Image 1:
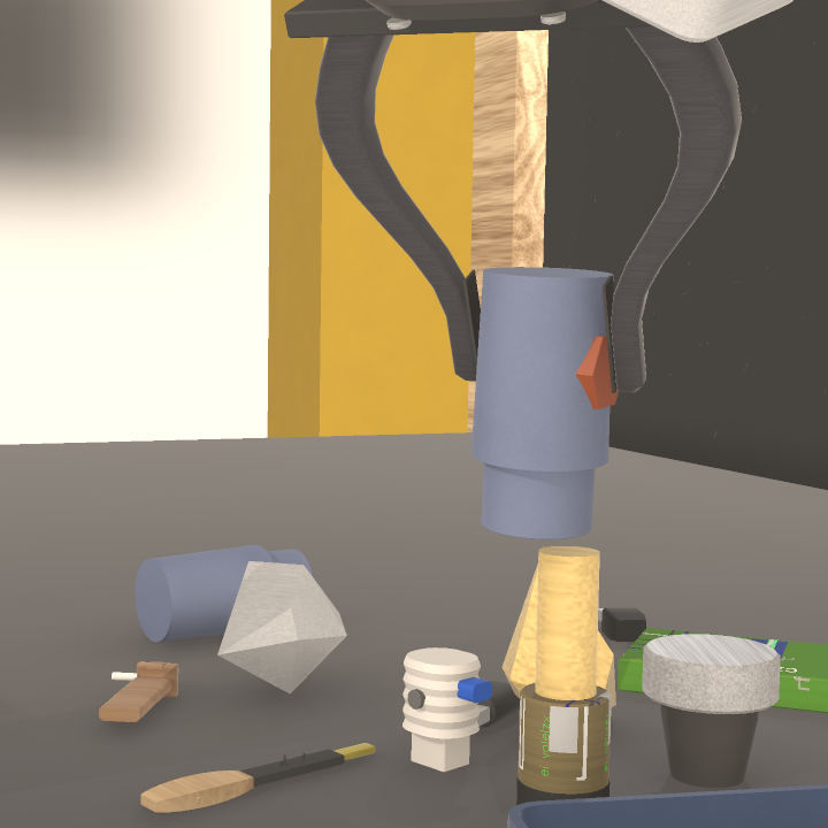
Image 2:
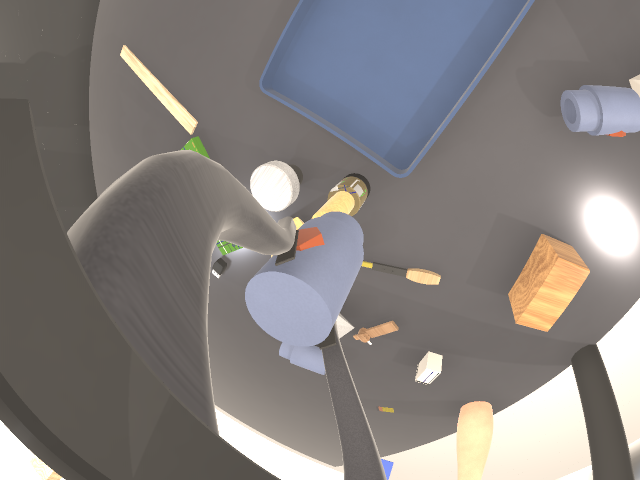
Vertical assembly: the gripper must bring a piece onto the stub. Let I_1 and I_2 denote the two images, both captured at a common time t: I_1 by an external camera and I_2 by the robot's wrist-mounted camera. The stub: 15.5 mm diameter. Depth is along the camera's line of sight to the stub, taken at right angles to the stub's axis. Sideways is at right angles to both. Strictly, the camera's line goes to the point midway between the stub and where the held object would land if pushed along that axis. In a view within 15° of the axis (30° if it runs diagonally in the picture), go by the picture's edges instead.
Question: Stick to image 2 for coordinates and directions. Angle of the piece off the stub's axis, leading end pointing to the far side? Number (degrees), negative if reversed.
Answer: 5.4

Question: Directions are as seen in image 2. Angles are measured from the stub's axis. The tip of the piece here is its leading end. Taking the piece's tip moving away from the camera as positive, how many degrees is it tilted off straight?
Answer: 5.4°
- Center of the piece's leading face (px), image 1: [536, 525]
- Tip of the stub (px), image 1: [569, 551]
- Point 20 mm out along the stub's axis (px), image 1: [571, 472]
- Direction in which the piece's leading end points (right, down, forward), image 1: [-0.03, 0.98, 0.17]
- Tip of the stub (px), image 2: [324, 224]
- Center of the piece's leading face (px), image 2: [337, 236]
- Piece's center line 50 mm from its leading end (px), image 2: [300, 290]
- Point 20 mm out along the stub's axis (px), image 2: [309, 241]
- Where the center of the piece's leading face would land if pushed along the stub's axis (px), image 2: [342, 230]
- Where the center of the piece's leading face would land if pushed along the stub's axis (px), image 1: [535, 554]
